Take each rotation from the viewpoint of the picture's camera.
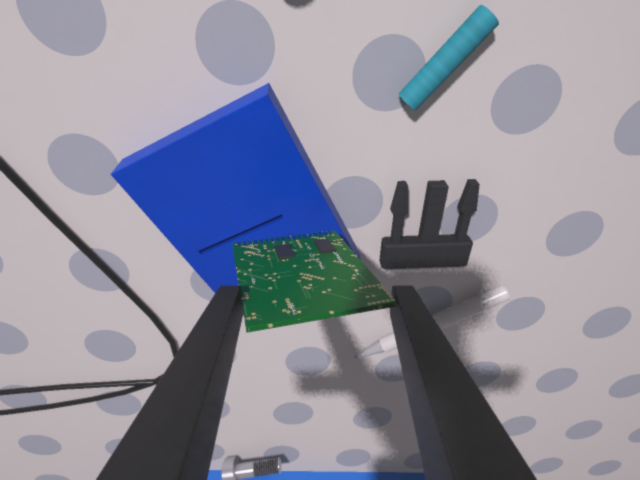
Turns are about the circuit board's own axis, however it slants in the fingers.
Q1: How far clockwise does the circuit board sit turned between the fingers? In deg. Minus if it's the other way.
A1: -2

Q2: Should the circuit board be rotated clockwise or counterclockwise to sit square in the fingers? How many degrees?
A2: 2 degrees clockwise
